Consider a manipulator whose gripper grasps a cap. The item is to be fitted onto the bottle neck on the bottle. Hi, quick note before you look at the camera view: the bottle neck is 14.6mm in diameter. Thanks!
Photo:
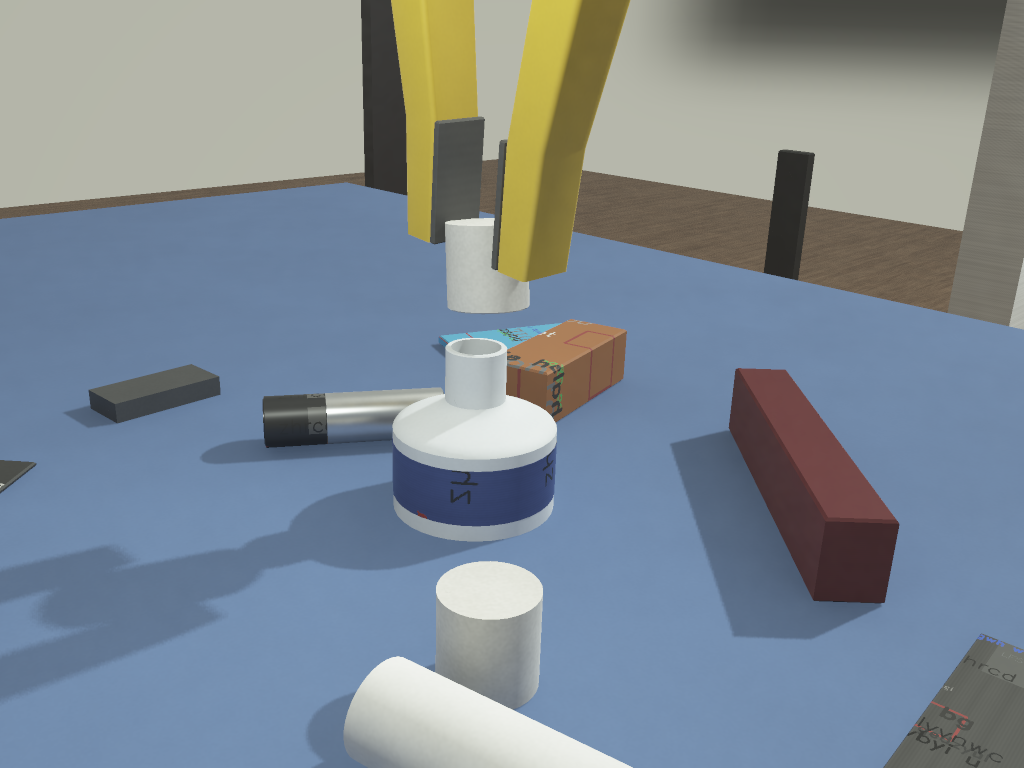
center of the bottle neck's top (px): (476,346)
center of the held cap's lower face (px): (488,306)
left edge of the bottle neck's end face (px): (445,346)
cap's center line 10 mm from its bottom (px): (487,263)
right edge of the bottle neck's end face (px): (507,347)
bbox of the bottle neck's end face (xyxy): [445, 337, 507, 356]
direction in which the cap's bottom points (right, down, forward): [0.01, 0.97, 0.25]
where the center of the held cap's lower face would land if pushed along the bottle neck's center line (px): (487,350)
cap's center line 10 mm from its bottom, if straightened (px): (489,264)
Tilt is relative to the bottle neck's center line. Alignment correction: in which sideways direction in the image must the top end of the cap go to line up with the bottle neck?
Right
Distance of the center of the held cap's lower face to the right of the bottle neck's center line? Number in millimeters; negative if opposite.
3
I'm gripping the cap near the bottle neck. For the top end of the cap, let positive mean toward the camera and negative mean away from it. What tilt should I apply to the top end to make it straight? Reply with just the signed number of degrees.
6
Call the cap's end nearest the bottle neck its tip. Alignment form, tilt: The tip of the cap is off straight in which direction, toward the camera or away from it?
The tip is off straight by 6° toward the camera.
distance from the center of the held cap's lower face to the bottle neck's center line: 4 mm
